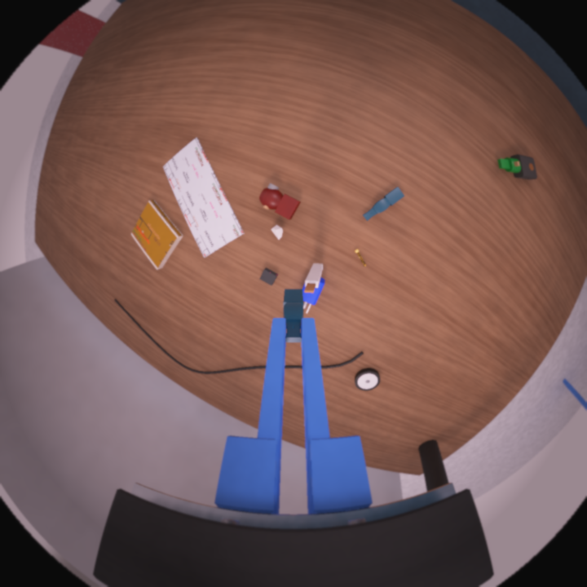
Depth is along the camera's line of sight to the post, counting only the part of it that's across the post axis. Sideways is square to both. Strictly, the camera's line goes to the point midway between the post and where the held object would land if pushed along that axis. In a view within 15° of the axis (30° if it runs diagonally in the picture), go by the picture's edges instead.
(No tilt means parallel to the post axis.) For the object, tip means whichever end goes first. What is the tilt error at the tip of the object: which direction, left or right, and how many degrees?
Left, 12°
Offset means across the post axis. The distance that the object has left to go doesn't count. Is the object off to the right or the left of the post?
It's off to the left.
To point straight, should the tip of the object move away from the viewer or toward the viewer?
away
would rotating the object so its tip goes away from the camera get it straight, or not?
yes
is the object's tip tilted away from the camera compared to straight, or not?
no
